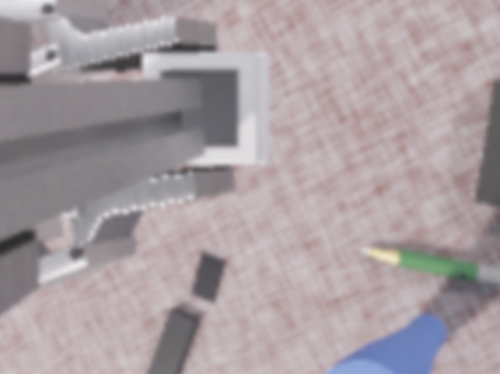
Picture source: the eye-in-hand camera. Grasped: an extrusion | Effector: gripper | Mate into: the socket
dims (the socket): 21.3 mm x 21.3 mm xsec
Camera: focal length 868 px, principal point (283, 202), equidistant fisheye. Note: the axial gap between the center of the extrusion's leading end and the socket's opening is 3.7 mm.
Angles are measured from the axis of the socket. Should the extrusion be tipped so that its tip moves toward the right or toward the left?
Its tip should move toward the left.

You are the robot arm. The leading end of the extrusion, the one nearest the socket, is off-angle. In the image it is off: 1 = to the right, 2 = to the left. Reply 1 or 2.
1

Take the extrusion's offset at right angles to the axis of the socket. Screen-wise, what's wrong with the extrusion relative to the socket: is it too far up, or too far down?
It's too far down on the screen.

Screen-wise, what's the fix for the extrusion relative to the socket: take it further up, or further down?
Take it further up on the screen.

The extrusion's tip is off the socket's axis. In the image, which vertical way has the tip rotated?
Up

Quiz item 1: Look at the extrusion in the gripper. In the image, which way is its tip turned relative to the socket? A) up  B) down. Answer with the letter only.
A

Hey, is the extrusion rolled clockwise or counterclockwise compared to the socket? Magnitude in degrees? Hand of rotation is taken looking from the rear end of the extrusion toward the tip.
3.0° counterclockwise

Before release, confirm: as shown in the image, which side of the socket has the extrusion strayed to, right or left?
Left

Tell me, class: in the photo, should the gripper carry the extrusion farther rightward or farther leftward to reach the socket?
It should carry it farther rightward.
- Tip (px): (165, 119)
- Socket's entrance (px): (198, 108)
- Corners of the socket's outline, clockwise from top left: (158, 69), (238, 67), (239, 149), (159, 149)
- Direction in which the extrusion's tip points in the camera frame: [0.14, -0.15, 0.98]
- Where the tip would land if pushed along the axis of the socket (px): (168, 119)
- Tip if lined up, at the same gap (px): (196, 108)
